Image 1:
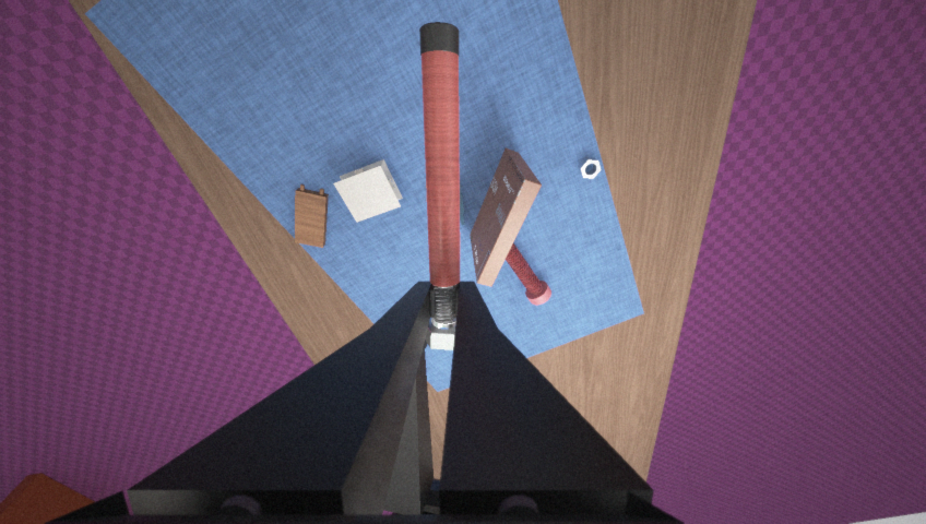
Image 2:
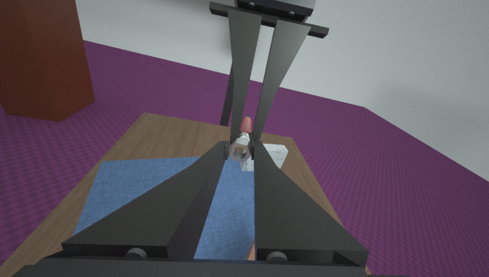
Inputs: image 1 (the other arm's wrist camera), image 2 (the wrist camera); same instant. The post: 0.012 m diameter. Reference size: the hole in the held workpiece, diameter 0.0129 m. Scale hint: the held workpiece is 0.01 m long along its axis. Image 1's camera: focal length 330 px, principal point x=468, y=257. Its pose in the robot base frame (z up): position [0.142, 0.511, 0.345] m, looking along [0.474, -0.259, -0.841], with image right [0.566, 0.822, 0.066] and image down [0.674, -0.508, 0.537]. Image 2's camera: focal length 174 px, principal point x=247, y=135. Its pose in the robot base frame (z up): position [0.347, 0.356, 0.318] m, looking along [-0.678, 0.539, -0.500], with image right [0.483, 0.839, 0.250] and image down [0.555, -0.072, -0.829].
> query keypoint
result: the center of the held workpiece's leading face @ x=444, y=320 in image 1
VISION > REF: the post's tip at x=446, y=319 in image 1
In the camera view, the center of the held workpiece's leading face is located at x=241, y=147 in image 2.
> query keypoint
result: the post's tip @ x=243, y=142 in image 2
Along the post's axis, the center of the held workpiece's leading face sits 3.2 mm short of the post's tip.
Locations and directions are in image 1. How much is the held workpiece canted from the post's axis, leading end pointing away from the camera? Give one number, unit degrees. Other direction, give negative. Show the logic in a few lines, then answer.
Leading end at x=444, y=320
10 mm back along its center line: x=443, y=335
If it were straight, that would be at x=444, y=337
The difference has a component of 2.1 px away from the camera
At about 1.04 px/mm, that's 2.1 / 1.04 = 2.0 mm
Its back end leans asin(2.0 / 10) = 12° that way, so its leading end points toward the camera
Answer: -12
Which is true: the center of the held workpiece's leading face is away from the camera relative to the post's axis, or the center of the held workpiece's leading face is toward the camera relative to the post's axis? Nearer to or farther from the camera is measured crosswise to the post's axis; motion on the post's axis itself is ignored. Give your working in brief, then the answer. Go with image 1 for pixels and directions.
Image 1: leading end at x=444, y=320, post at x=446, y=319
Image 2: leading end at x=241, y=147, post at x=243, y=142
Let g be the gap along the axis, d the offset away from image 1's camera, and s the offset to the right in image 1
s ≈ -0.8 mm
In image 1 it looks 0.6 mm out along the axis: 0.88 g - 0.47 d = 0.6
In image 2 it looks 5.3 mm out along the axis: 0.31 g + 0.94 d + 0.12 s = 5.3
Solving: g = 3.2 mm, d = 4.7 mm
Answer: away
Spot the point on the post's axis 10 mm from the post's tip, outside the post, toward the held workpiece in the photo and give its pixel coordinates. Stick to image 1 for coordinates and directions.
x=446, y=337
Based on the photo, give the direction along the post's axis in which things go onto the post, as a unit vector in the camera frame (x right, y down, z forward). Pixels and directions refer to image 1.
[0.00, -0.95, -0.31]
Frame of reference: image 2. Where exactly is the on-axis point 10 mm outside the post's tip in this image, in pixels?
x=243, y=145
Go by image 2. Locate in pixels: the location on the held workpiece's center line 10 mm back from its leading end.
x=239, y=152
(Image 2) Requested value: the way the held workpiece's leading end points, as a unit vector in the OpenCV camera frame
[0.15, -0.43, 0.89]
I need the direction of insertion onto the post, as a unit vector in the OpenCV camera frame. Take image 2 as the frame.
[0.03, -0.27, 0.96]
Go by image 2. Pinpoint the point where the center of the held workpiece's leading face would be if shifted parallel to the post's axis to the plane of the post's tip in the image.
x=241, y=146
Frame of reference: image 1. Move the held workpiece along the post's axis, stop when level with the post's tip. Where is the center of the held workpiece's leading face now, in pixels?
x=444, y=314
